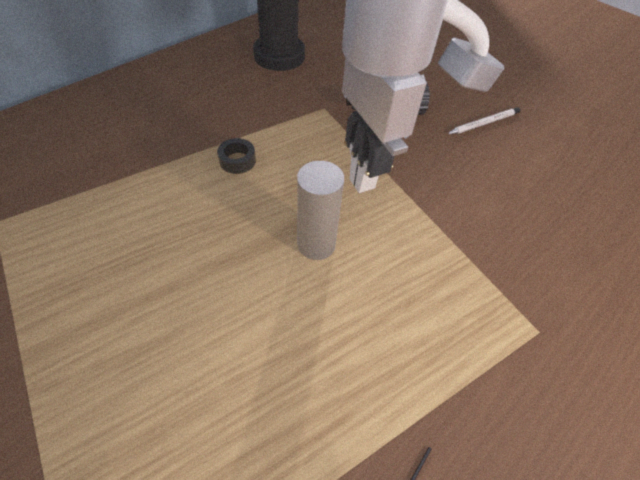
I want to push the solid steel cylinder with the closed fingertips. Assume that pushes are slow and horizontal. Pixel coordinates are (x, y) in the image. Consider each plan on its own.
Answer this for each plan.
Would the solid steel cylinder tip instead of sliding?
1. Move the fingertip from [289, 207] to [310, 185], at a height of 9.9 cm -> Yes
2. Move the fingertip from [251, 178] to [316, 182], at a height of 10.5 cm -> Yes
